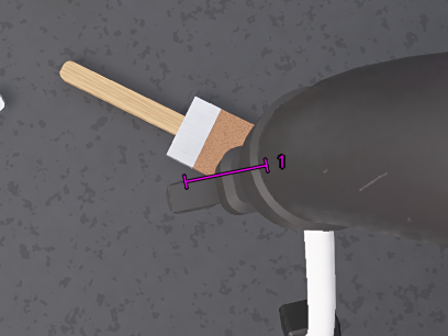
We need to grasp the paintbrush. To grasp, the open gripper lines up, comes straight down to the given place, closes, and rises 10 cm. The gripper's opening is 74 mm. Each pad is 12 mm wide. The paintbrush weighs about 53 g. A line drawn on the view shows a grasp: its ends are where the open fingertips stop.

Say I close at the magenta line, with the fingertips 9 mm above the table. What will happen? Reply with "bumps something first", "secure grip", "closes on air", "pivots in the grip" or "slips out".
slips out
